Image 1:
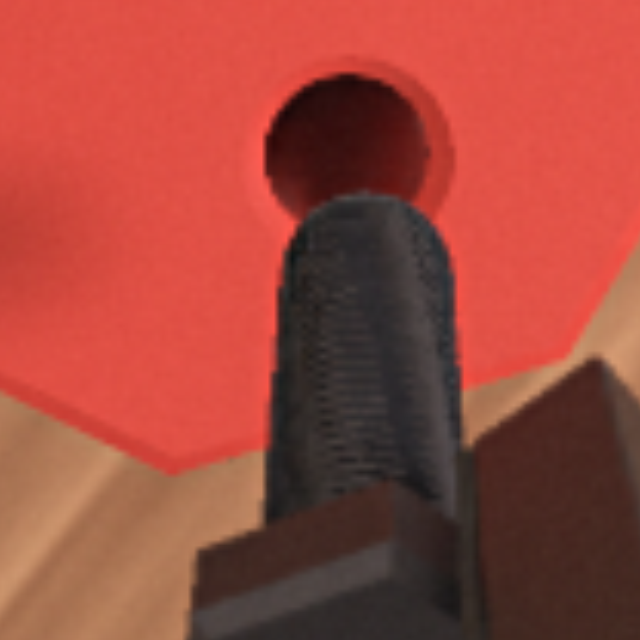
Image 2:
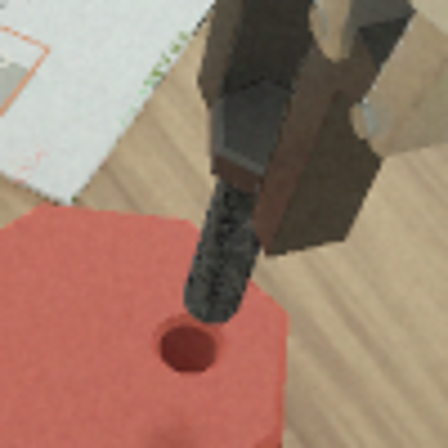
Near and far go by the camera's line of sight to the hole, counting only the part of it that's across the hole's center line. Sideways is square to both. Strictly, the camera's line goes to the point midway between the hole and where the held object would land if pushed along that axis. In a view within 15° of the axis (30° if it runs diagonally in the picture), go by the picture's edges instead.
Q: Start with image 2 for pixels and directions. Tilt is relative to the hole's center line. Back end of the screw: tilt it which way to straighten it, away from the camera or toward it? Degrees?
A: Away from the camera, 8°
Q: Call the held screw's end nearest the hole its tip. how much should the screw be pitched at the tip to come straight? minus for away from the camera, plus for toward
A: +8°
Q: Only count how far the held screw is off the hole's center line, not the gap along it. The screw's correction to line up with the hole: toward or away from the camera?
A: Away
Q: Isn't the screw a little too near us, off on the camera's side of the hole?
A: Yes
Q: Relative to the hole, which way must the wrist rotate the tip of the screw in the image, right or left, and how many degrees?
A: Right, 4 degrees
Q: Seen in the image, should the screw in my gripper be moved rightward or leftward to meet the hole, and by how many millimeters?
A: Leftward, 2.4 mm
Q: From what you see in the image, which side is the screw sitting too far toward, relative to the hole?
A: The right
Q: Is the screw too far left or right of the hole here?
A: right
